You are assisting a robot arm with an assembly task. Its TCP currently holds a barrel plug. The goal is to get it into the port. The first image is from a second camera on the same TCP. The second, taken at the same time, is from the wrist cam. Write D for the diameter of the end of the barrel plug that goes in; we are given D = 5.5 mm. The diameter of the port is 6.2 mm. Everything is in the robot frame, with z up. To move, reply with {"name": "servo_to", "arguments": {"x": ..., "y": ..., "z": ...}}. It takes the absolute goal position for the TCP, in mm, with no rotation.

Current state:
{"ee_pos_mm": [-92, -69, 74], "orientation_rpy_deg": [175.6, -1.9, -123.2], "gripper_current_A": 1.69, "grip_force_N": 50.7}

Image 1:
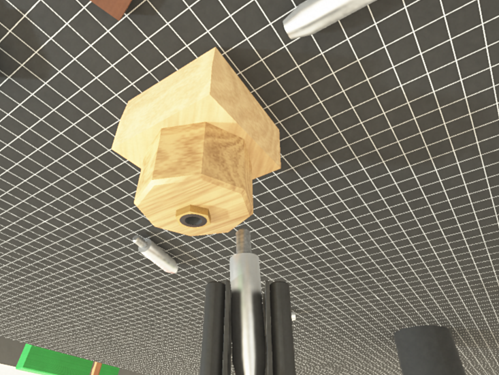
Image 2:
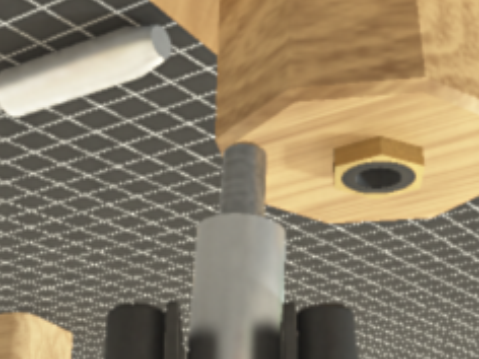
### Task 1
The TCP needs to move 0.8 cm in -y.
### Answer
{"name": "servo_to", "arguments": {"x": -92, "y": -77, "z": 74}}
